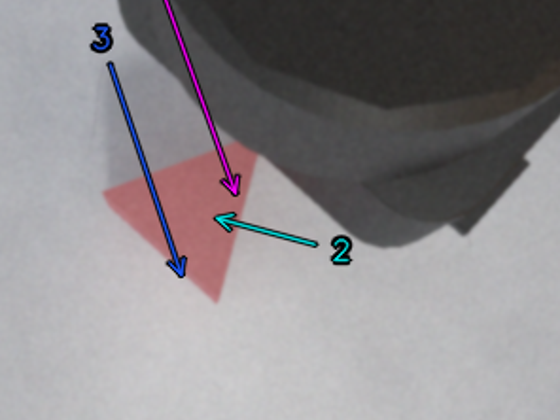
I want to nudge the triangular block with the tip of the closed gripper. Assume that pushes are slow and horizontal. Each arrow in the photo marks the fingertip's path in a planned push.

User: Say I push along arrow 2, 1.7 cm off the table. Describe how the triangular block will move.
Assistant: It slides along with almost no turn.
